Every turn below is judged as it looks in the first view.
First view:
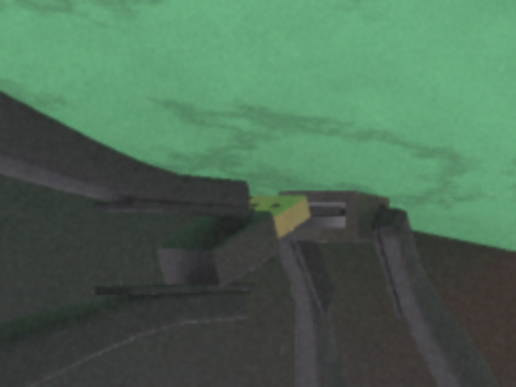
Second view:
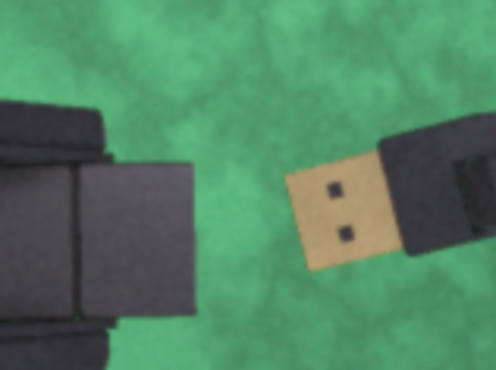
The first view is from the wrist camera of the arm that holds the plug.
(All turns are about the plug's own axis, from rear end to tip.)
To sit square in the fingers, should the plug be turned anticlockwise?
Yes
